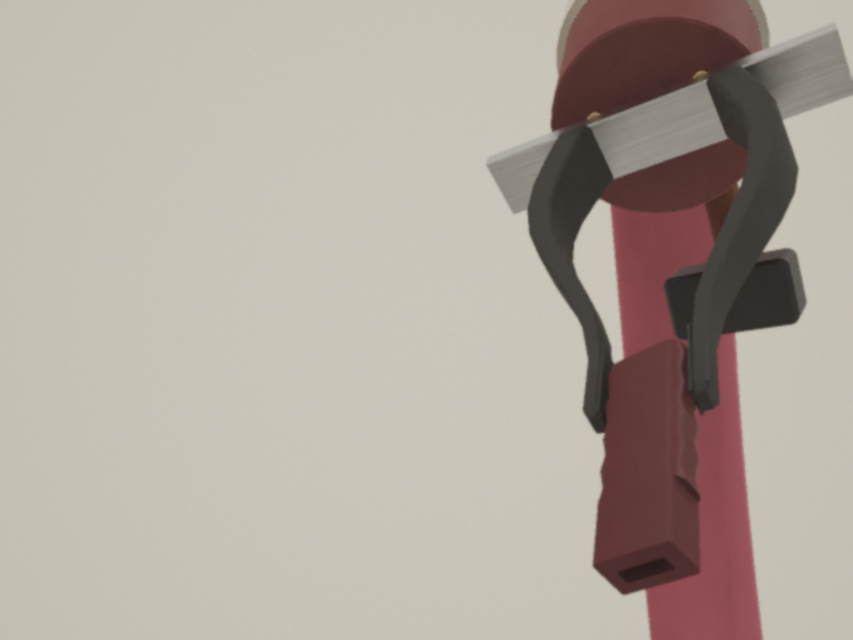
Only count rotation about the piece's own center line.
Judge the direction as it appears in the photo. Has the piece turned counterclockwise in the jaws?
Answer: Yes
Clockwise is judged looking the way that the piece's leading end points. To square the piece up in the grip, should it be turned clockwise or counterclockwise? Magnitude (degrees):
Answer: Counterclockwise, 12°
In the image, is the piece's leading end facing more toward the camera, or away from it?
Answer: Toward
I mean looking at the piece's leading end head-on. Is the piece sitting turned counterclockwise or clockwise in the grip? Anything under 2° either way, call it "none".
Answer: Counterclockwise
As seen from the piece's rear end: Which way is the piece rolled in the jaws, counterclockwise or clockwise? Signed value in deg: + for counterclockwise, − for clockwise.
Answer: -12
